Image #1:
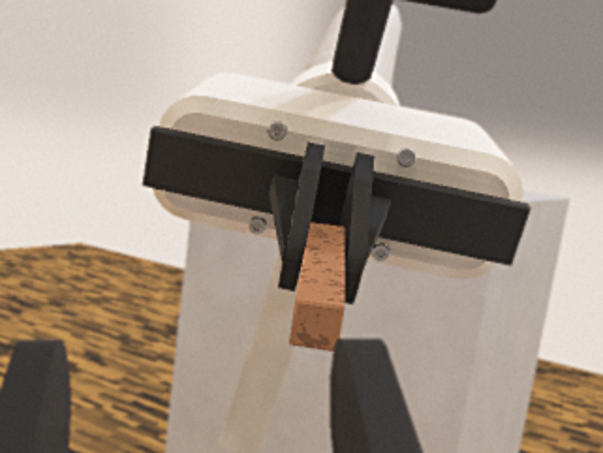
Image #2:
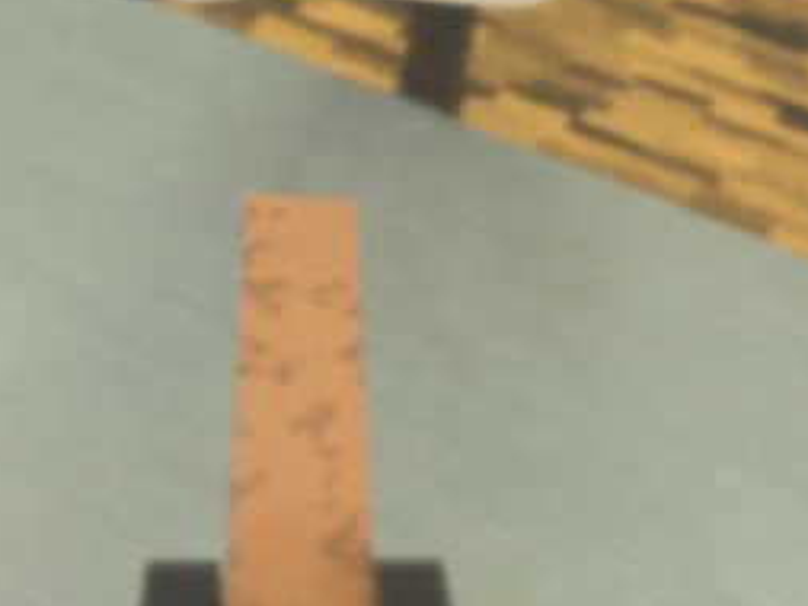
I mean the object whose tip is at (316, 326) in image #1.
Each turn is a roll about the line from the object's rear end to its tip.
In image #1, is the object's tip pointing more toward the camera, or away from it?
toward
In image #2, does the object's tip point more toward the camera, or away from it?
away
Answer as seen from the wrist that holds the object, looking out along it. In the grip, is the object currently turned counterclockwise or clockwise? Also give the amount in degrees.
clockwise, 5 degrees
